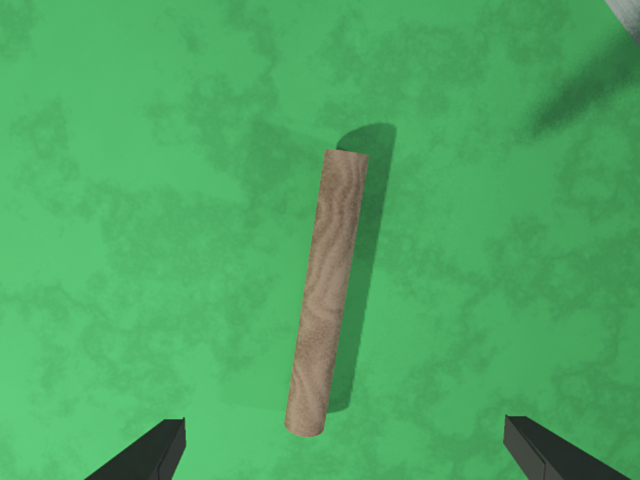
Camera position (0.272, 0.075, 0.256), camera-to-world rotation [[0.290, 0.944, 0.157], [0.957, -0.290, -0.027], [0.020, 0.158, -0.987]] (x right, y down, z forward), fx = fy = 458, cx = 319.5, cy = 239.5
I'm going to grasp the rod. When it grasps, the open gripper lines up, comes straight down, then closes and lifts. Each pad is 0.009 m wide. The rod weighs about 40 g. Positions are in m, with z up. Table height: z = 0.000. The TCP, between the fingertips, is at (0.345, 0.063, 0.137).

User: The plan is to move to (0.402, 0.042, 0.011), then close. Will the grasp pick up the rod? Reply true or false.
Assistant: true
